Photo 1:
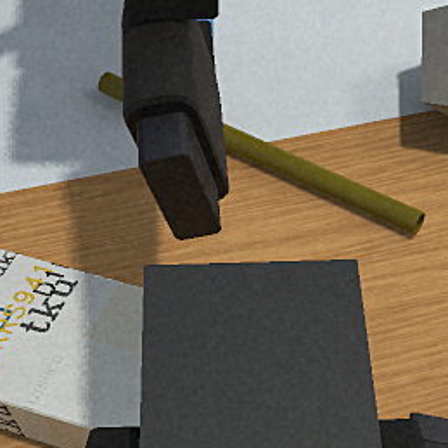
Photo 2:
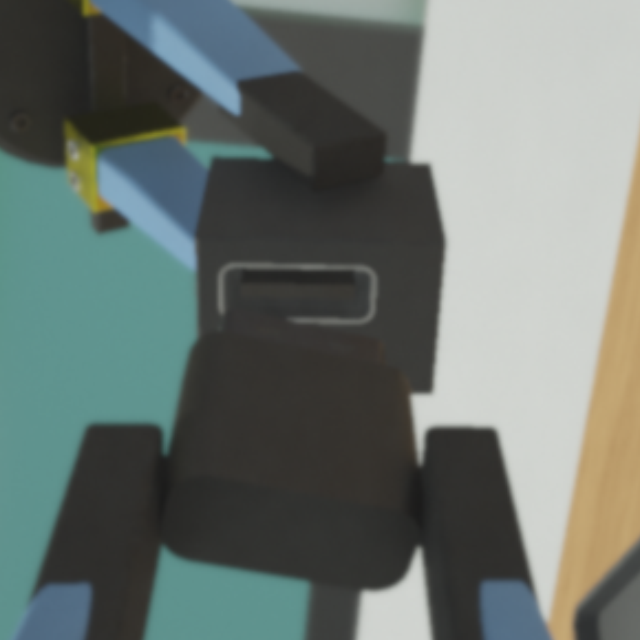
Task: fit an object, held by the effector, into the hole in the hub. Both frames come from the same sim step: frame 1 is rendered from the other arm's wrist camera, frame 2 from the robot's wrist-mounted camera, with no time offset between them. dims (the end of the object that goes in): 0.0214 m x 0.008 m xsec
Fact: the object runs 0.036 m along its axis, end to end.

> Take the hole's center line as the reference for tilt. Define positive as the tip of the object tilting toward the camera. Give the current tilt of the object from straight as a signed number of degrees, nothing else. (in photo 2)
-3
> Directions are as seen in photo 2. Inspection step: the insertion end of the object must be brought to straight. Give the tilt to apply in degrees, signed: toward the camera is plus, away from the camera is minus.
3°
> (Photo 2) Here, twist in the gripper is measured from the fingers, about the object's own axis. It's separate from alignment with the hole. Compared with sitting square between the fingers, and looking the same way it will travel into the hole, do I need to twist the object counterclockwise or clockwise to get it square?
counterclockwise
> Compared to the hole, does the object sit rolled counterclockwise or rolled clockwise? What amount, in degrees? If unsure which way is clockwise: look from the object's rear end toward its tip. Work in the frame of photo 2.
Clockwise, 13°
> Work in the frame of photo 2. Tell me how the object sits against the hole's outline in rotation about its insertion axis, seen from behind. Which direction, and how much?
Clockwise, 13 degrees
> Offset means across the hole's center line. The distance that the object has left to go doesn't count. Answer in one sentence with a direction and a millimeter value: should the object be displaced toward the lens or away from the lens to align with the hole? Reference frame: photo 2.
It should be displaced 5.2 mm away from the lens.
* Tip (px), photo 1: (182,200)
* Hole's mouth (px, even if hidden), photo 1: (219,319)
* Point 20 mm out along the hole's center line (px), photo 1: (215,209)
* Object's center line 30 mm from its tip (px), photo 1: (174,65)
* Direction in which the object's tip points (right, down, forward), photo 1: [0.16, 0.83, -0.53]
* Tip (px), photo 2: (298,348)
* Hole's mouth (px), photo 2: (297,293)
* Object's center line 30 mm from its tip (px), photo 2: (293,496)
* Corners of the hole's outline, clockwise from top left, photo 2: (222,266), (372,269), (370,319), (223,317)
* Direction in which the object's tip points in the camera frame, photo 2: [-0.08, -0.41, 0.91]
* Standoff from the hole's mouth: 22.3 mm
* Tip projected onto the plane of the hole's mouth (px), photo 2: (301,263)
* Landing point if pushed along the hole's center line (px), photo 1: (182,322)
